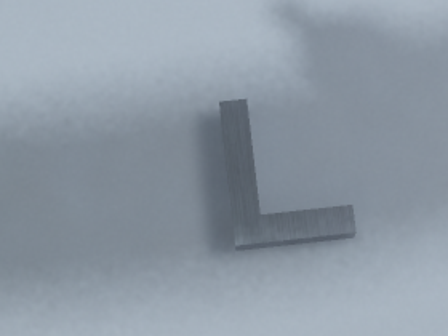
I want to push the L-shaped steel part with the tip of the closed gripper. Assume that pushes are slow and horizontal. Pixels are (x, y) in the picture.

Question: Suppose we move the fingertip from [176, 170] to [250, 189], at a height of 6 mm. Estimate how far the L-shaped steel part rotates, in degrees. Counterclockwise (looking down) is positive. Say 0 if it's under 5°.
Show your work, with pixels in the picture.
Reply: In the picture, it goes mostly right.
The center of mass is at [266, 194].
The push's line passes through the center of mass.
Pushing right, through the center of mass, slides it with almost no turn.
Answer: 0
